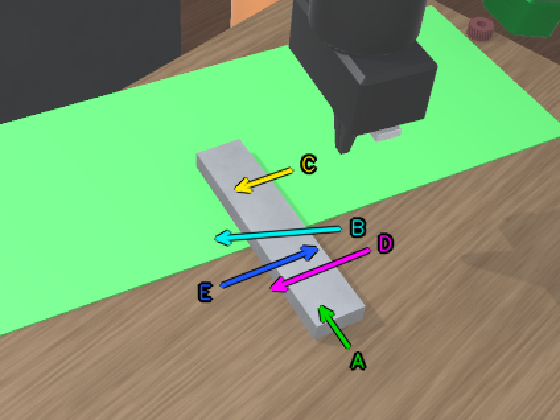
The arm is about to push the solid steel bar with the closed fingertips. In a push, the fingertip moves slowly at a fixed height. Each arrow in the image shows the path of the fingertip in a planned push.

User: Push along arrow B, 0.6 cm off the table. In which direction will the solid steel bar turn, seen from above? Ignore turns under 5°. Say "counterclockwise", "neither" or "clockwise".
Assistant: clockwise
